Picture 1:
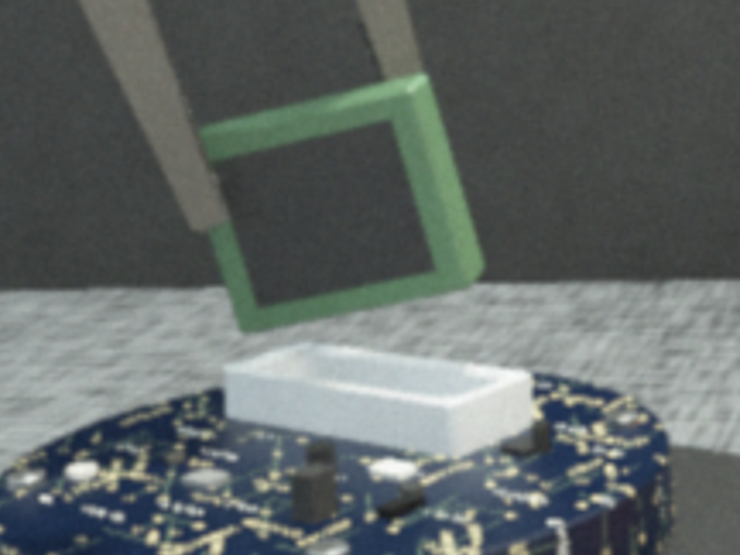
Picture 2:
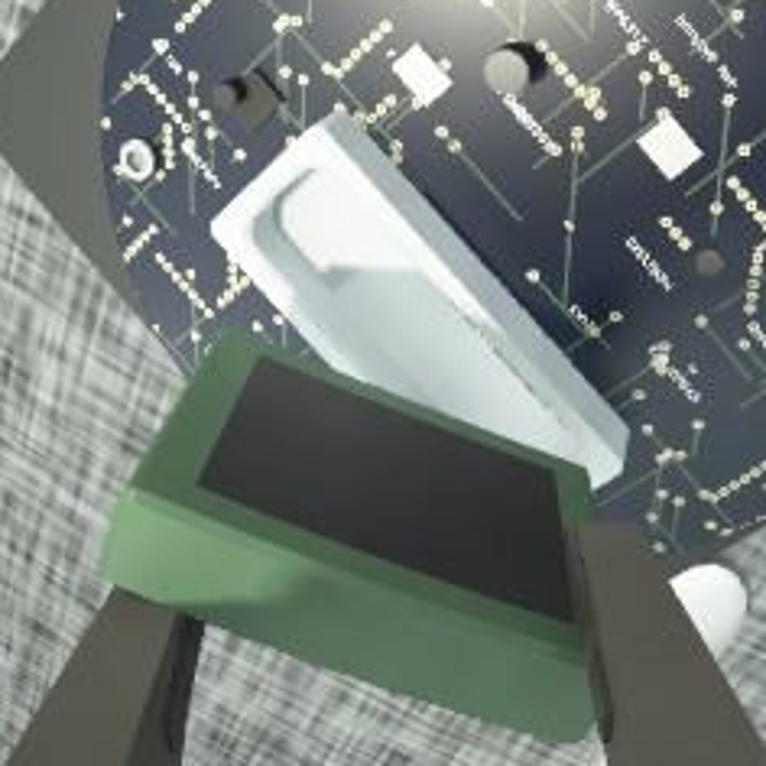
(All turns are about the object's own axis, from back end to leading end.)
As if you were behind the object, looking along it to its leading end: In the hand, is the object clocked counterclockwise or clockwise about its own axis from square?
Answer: clockwise
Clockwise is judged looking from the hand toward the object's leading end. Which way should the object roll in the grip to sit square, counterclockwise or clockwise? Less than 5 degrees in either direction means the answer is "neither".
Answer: counterclockwise
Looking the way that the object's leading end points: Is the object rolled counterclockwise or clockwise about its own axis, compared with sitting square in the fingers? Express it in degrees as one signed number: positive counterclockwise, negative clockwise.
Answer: -25
